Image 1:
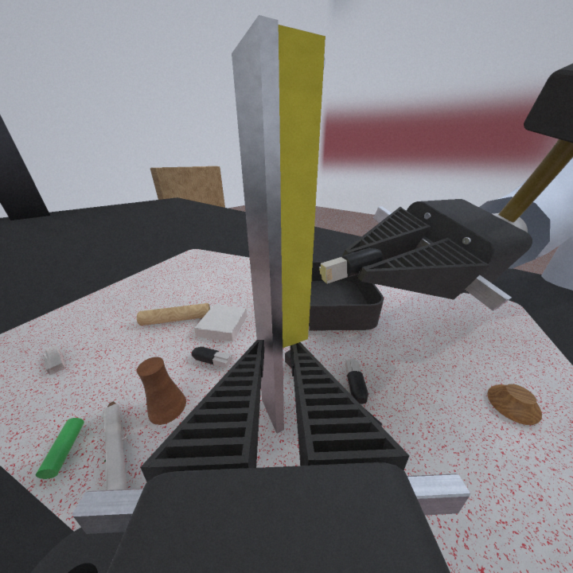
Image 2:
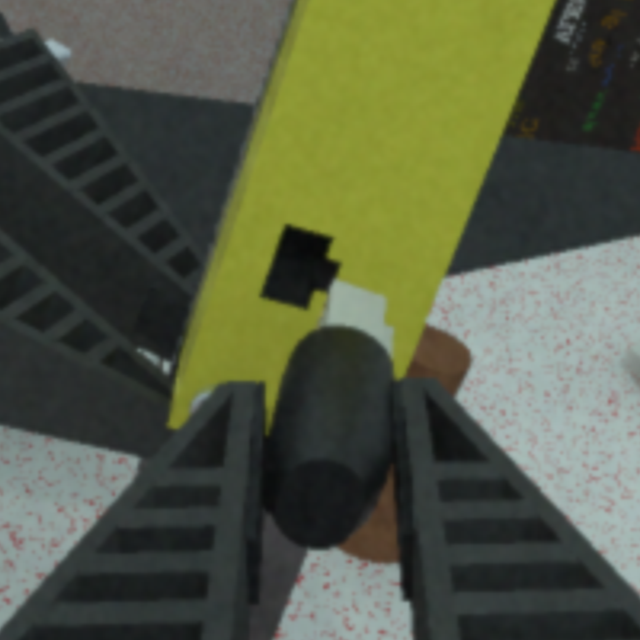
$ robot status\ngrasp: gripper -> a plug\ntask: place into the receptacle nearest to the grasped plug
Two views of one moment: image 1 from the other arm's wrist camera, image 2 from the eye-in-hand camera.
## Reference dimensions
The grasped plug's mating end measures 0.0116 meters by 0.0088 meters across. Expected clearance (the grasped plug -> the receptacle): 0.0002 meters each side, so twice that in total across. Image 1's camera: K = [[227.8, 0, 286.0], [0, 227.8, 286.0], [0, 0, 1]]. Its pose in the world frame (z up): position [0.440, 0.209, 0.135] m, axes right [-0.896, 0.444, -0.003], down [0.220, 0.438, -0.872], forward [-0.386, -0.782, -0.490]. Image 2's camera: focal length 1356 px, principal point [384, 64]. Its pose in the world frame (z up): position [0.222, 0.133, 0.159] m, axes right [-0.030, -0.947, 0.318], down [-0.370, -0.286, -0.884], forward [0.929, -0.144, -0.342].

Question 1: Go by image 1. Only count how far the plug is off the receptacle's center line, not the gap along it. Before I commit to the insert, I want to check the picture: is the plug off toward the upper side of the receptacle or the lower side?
It's off toward the upper side in the picture.
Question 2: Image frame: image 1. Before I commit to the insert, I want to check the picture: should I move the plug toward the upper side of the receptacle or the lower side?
Move it toward the lower side in the picture.
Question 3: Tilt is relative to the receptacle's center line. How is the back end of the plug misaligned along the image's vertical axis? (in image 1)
Tilted up
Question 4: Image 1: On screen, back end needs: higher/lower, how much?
Lower, 4°
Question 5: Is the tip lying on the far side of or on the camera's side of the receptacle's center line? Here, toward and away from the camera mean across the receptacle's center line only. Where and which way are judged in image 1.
far side
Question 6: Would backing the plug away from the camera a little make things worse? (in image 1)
Yes
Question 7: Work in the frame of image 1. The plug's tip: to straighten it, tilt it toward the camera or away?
Toward, by 10°.
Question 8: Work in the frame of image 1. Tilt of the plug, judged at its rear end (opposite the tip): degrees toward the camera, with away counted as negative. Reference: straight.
10°
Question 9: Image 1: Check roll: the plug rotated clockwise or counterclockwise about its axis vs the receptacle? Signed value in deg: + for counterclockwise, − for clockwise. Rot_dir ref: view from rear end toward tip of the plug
-2
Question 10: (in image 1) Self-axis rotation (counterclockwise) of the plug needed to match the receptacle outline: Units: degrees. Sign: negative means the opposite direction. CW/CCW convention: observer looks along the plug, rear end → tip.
2
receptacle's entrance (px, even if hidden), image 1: [301, 289]
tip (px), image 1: [323, 273]
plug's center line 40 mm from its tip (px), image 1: [377, 256]
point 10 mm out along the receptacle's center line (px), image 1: [316, 286]
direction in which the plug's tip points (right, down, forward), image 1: [-0.93, 0.30, -0.22]
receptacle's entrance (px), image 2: [296, 267]
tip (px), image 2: [343, 329]
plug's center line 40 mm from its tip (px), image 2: [320, 499]
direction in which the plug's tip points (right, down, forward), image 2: [0.02, -0.20, 0.98]
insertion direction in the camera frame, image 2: [-0.03, -0.37, 0.93]
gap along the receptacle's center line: 18.6 mm
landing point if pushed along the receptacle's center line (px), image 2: [343, 253]
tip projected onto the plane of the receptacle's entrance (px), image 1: [297, 279]
